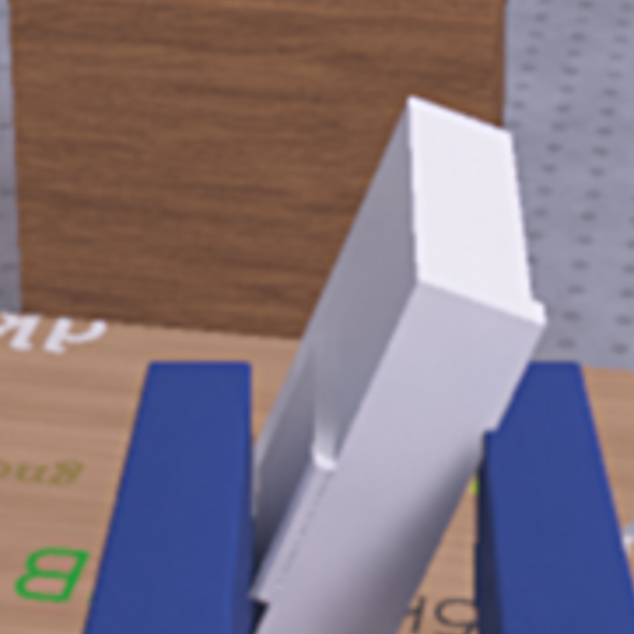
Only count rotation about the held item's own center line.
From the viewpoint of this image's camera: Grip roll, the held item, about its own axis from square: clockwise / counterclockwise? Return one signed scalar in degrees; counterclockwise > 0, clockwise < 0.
-22
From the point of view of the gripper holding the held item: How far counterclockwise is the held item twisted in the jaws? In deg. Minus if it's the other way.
-22
